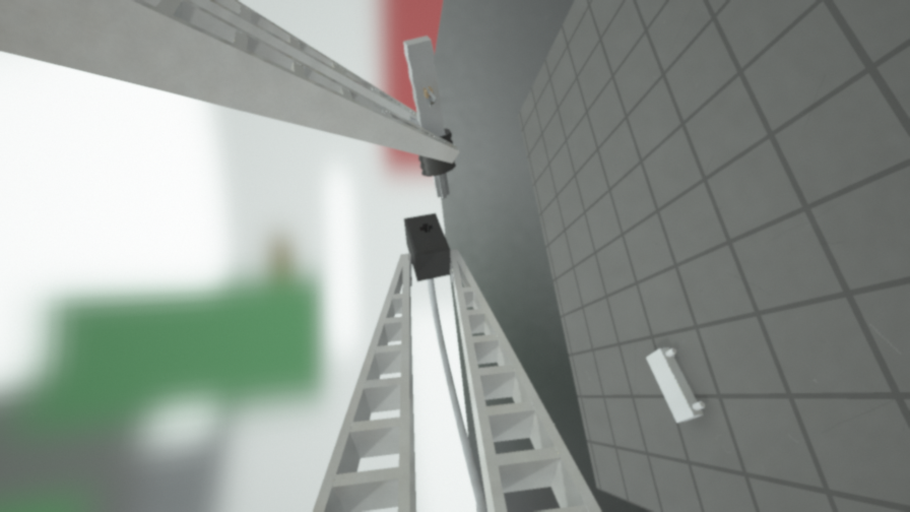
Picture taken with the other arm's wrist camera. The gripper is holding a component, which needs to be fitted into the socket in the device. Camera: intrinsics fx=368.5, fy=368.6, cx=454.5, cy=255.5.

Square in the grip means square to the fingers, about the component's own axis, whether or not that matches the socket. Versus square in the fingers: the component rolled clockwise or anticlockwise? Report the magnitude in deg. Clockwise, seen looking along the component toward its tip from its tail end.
Unclear from this view: probably between 10 degrees clockwise and 21 degrees anticlockwise. I'd look again from closer, or from another side.
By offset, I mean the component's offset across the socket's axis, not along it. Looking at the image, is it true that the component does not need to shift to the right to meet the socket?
Yes
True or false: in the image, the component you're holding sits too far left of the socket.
False
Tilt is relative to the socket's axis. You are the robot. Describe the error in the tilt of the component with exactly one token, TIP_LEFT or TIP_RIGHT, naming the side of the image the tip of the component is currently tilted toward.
TIP_RIGHT
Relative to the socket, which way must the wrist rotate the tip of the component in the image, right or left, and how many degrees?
Left, 7 degrees
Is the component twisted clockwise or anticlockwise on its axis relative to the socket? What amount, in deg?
Hard to tell from this view: probably between 20 degrees clockwise and 11 degrees anticlockwise. I'd look again from closer, or from another side.
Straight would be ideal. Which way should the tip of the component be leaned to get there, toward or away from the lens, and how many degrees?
Toward the lens, 2°
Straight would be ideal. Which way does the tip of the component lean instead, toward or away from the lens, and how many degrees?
Away from the lens, 2°
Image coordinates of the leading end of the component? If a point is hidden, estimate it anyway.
[443, 194]
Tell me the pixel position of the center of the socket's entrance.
[426, 227]
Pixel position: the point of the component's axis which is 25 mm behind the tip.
[433, 135]
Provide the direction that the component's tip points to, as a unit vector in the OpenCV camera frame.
[0.11, 0.67, 0.74]
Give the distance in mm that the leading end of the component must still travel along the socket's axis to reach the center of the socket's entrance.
15.9 mm
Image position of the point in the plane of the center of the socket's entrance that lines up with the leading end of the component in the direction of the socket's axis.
[443, 226]
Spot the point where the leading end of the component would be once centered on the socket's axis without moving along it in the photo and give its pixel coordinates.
[424, 196]
